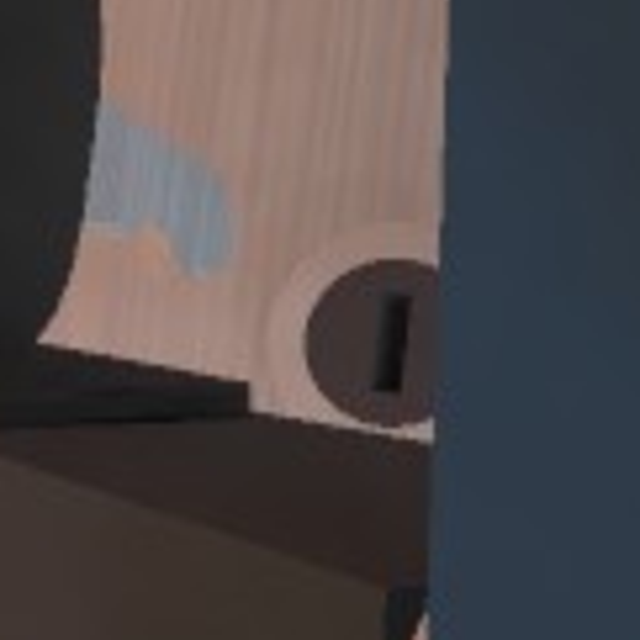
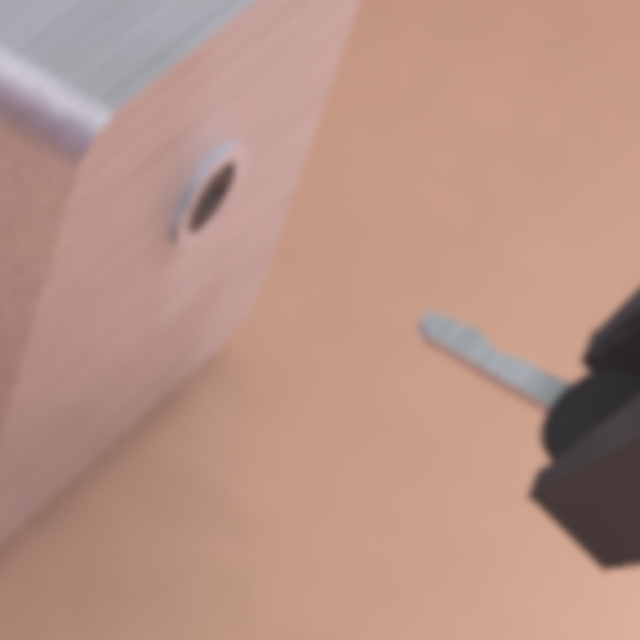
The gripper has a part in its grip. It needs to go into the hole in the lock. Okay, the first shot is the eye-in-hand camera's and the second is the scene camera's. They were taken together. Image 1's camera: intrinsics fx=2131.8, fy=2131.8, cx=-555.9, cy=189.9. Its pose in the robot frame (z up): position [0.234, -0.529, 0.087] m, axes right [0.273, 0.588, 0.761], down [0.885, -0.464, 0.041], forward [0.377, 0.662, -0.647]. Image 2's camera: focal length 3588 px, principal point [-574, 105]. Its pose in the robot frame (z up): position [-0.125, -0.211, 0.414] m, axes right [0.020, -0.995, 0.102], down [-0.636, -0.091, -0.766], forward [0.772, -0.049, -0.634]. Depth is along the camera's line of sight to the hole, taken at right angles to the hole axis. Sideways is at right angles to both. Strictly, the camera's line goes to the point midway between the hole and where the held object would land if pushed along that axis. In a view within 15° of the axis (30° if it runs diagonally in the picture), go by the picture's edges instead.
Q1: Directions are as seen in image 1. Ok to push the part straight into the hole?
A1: Yes. It's lined up and straight, so slide it straight in.

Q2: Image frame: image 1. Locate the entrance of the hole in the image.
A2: [391, 342]

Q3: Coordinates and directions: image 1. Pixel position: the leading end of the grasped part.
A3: [217, 245]

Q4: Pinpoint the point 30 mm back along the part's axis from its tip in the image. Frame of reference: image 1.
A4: [31, 137]

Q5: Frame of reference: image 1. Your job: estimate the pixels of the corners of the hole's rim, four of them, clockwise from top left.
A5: [382, 291], [412, 293], [401, 394], [371, 391]

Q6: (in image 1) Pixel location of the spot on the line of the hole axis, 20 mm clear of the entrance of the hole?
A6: [313, 298]

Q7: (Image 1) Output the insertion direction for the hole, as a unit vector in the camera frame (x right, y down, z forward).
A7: [0.63, 0.22, 0.75]

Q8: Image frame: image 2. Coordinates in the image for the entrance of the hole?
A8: [212, 197]

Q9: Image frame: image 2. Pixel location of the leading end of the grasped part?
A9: [423, 319]

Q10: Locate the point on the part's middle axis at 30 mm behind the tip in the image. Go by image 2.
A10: [587, 415]

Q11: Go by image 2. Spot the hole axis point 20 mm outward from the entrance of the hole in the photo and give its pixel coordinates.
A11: [315, 256]

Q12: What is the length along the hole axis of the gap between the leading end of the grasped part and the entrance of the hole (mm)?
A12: 40.4 mm

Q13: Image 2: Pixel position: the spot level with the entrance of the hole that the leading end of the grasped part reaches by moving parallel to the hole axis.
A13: [212, 197]

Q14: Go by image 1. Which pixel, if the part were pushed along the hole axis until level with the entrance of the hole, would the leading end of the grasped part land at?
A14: [391, 342]

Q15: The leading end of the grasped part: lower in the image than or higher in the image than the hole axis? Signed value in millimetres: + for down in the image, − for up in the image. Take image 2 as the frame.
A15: 0.0
